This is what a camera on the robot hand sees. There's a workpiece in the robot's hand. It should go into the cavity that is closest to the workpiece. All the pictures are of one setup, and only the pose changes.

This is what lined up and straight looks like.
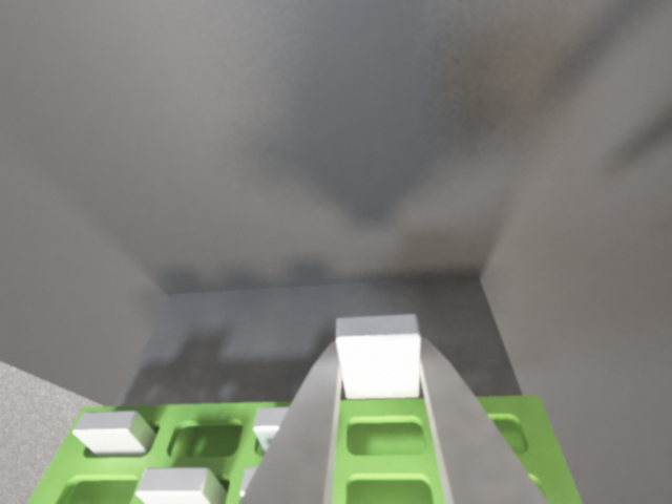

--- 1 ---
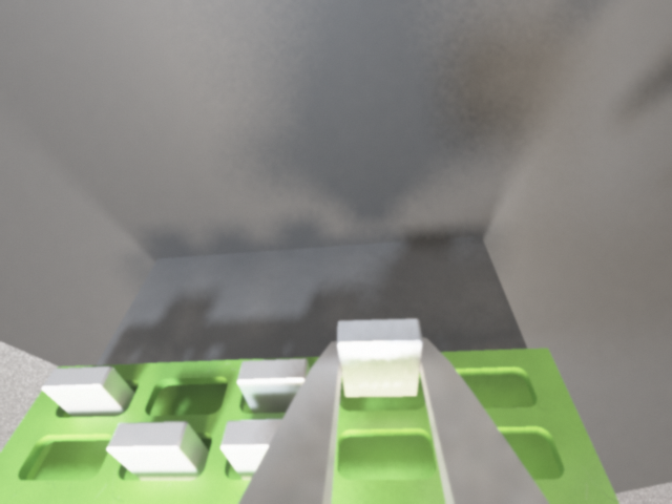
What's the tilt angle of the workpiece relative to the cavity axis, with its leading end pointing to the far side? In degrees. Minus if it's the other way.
3.0
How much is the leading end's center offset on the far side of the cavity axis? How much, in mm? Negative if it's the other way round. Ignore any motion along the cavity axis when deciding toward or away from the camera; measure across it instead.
-3.5
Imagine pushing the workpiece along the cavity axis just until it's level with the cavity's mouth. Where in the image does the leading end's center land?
[381, 397]
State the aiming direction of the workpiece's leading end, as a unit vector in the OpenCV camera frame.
[0.10, 0.72, 0.68]

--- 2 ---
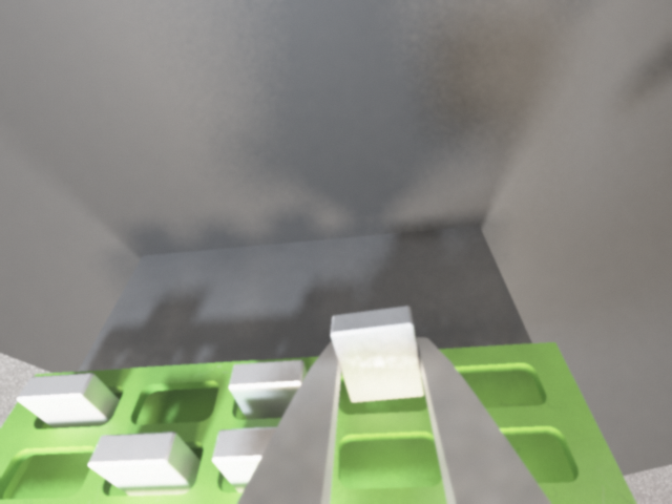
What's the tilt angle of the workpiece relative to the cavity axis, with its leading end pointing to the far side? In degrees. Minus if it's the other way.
-9.7
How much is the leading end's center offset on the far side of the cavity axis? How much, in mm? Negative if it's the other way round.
-1.3
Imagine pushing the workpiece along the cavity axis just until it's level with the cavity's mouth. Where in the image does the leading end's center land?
[386, 394]
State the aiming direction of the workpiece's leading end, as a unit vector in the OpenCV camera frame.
[0.22, 0.83, 0.51]

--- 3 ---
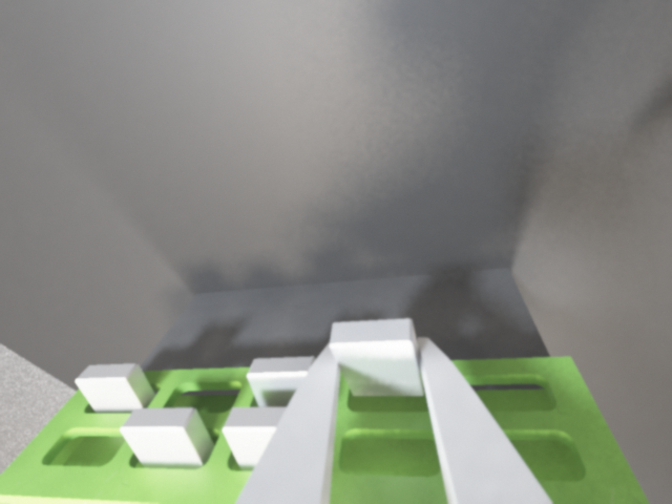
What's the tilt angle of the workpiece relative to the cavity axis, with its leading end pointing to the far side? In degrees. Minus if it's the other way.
14.8
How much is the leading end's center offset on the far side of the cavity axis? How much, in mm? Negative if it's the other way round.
-2.3
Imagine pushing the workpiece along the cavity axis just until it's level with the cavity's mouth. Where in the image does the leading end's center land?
[390, 398]
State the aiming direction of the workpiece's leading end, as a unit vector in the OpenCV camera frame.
[0.26, 0.70, 0.66]

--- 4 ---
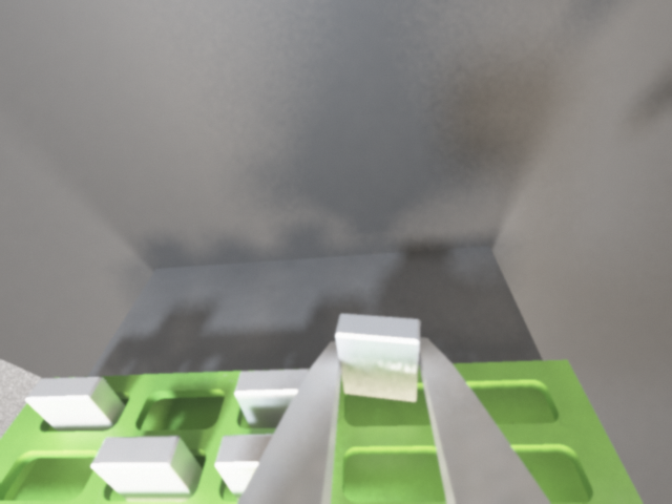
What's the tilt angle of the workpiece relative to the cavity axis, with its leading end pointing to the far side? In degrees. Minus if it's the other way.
1.9
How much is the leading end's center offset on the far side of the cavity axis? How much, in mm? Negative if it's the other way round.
4.8
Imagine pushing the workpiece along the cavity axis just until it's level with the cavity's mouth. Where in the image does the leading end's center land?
[381, 393]
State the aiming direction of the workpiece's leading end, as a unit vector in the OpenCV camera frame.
[0.11, 0.77, 0.63]

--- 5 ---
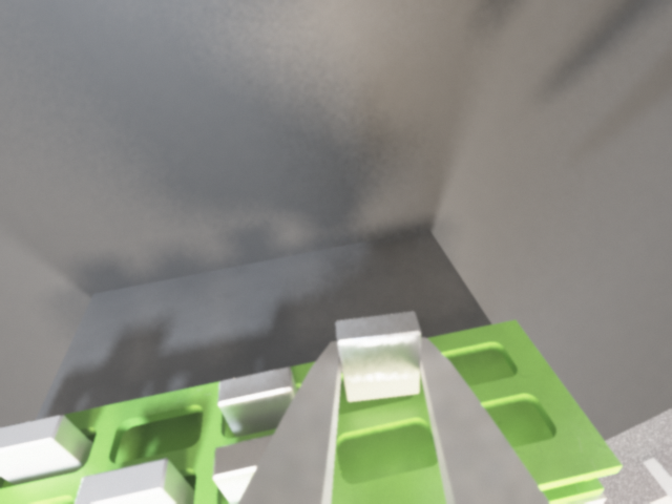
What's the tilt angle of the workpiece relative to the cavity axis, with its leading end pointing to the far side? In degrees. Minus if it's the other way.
0.1
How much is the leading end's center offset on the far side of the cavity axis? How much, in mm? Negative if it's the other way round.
-3.2
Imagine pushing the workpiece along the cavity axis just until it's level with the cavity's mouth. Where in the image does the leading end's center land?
[381, 393]
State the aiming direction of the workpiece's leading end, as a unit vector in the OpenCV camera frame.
[0.12, 0.77, 0.62]

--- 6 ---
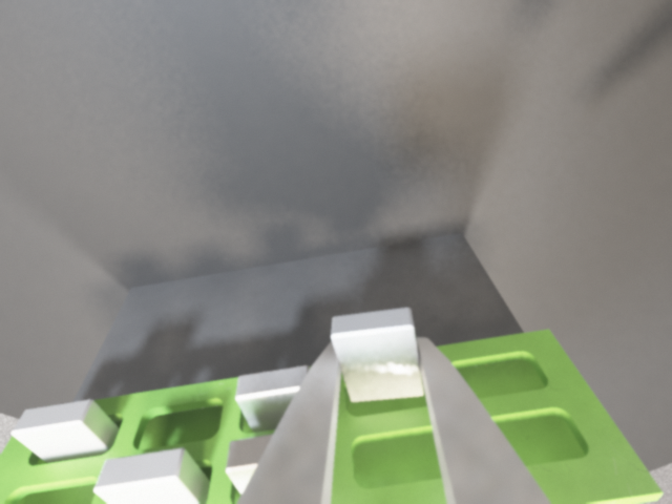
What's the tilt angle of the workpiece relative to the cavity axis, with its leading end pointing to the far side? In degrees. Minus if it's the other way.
-4.0
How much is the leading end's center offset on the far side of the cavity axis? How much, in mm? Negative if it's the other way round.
-1.8
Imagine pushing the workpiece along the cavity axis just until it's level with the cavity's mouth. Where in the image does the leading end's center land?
[387, 395]
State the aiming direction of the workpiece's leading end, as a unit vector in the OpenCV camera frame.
[0.22, 0.82, 0.53]

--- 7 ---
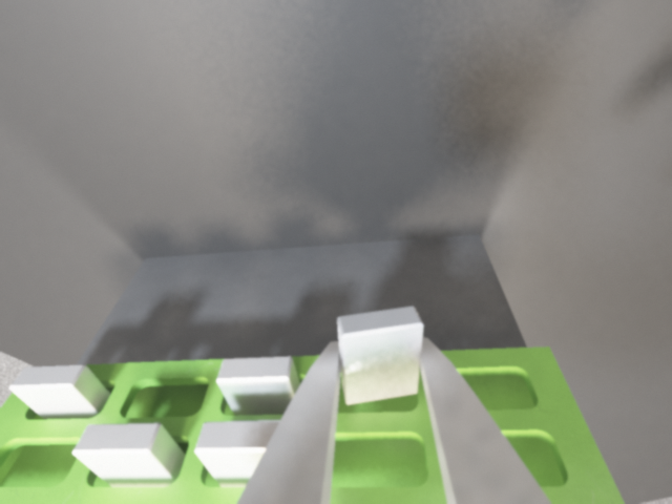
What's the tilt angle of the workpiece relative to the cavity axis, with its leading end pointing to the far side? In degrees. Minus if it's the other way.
-5.6
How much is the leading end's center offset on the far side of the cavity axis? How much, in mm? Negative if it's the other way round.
-0.3
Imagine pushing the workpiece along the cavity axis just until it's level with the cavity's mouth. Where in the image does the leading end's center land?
[379, 391]
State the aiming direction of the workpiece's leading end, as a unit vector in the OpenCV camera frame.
[0.06, 0.83, 0.55]
